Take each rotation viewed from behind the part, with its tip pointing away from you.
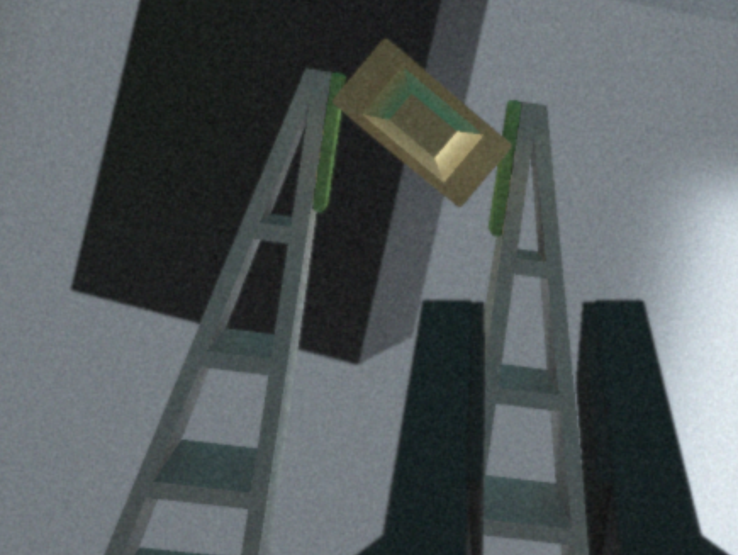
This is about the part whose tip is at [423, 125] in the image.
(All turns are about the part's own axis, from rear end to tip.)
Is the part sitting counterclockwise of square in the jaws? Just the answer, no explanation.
Yes
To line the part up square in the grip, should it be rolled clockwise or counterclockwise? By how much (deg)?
Clockwise, 31.6°
